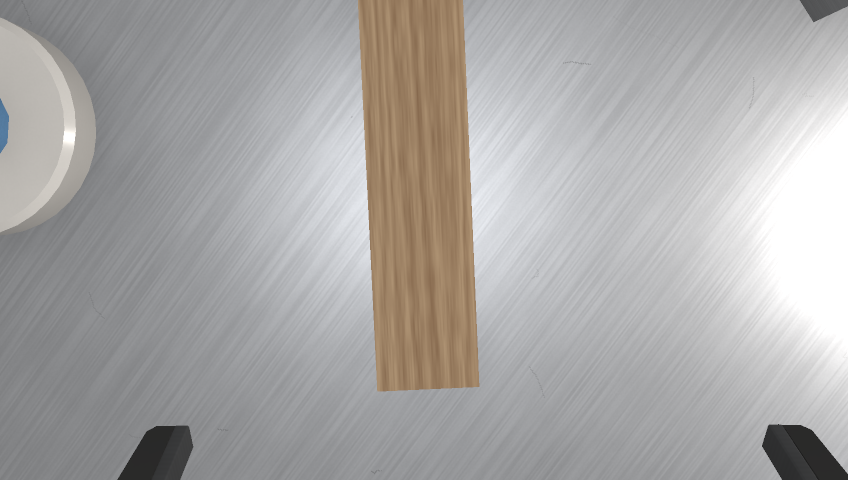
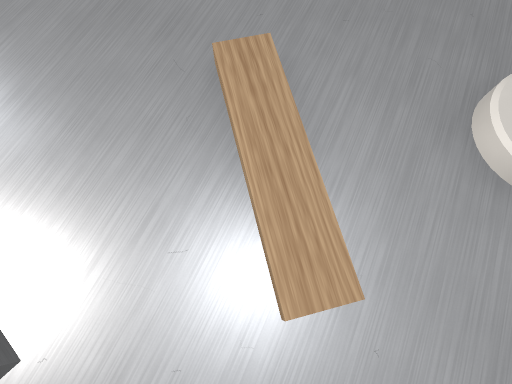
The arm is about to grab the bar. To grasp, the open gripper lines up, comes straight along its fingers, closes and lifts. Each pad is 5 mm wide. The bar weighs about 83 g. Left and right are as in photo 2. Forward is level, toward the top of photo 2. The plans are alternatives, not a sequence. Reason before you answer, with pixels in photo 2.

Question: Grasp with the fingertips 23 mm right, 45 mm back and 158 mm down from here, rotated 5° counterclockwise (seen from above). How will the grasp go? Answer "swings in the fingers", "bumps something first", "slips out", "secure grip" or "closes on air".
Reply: Open fingertips: (193, 162) and (352, 122)
Their height above the table: 13 mm
Way in: clear.
The fingers overlap it by 7 mm from their tips.
Width at the pads: 41 mm
Once gripped, the pads press on it head-on.
Weight: about 83 g
Center of mass: (275, 157)
The pads can hold that.
Answer: secure grip

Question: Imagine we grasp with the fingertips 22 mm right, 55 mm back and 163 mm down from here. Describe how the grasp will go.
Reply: Open fingertips: (191, 175) and (352, 146)
Their height above the table: 8 mm
Way in: clear.
The fingers overlap it by 13 mm from their tips.
Width at the pads: 41 mm
Once gripped, the pads press on it head-on.
Weight: about 83 g
Center of mass: (275, 157)
The pads can hold that.
Answer: It's held firmly, and lifts cleanly.

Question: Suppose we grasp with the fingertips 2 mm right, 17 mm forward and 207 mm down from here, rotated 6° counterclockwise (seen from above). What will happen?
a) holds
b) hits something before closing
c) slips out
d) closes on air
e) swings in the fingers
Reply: Open fingertips: (184, 121) and (301, 92)
Their height above the table: -36 mm
Way in: a finger hits the table at (302, 41).
Answer: b

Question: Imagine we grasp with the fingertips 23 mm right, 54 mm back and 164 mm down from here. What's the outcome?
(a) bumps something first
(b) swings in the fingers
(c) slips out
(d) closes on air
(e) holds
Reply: Open fingertips: (192, 175) and (353, 146)
Their height above the table: 7 mm
Way in: clear.
The fingers overlap it by 14 mm from their tips.
Width at the pads: 41 mm
Once gripped, the pads press on it head-on.
Weight: about 83 g
Center of mass: (275, 157)
The pads can hold that.
Answer: e

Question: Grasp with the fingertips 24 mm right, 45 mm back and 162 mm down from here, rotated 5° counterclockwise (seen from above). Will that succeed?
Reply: Open fingertips: (196, 165) and (352, 125)
Their height above the table: 9 mm
Way in: clear.
The fingers overlap it by 12 mm from their tips.
Width at the pads: 41 mm
Once gripped, the pads press on it head-on.
Weight: about 83 g
Center of mass: (275, 157)
The pads can hold that.
Answer: Yes.

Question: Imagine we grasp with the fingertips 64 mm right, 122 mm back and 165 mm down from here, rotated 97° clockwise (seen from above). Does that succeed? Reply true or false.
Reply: Open fingertips: (335, 185) and (371, 379)
Their height above the table: 6 mm
Way in: clear.
The fingers overlap it by 5 mm from their tips.
They meet a corner or a slope.
That's too steep for friction to hold.
Answer: false

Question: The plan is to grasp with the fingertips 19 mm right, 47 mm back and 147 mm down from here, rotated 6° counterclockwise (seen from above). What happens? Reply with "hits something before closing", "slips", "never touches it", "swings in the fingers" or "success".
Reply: Open fingertips: (183, 159) and (351, 114)
Their height above the table: 24 mm
Way in: clear.
Between the pads: nothing. They close 5 mm short of it.
Answer: never touches it
